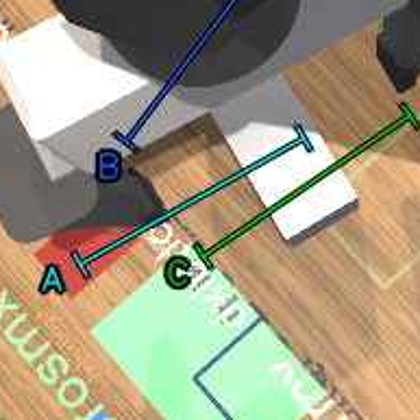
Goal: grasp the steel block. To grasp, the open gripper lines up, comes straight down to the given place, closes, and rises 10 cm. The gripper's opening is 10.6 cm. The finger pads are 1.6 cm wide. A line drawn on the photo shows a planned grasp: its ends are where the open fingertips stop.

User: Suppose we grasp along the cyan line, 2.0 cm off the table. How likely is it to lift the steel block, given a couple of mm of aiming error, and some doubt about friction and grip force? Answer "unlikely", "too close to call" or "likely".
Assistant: unlikely
